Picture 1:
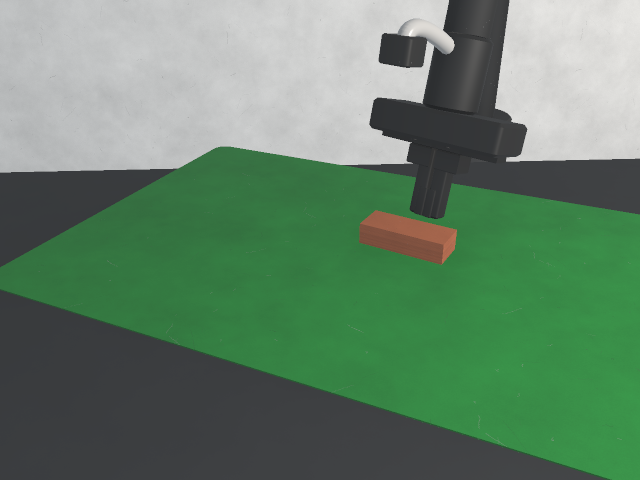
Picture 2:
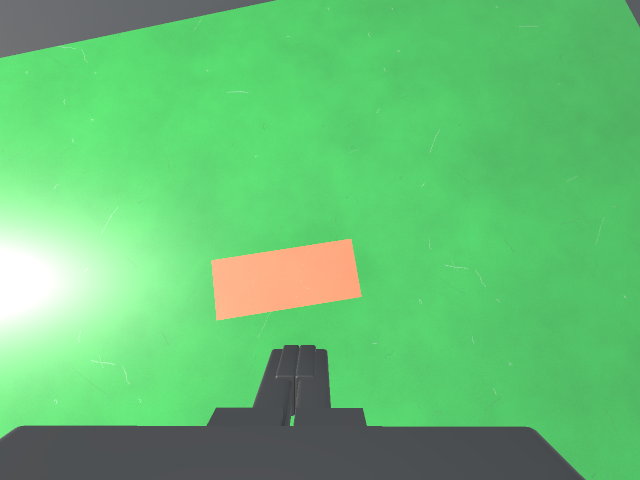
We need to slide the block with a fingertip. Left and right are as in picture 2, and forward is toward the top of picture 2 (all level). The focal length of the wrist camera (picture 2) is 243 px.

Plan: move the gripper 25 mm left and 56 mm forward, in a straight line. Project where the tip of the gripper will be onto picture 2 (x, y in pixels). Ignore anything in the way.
(258, 260)

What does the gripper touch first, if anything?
The block

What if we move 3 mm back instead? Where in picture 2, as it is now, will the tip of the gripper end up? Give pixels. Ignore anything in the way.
(299, 366)

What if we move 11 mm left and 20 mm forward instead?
(280, 323)

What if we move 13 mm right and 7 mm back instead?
(323, 374)

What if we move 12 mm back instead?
(299, 385)
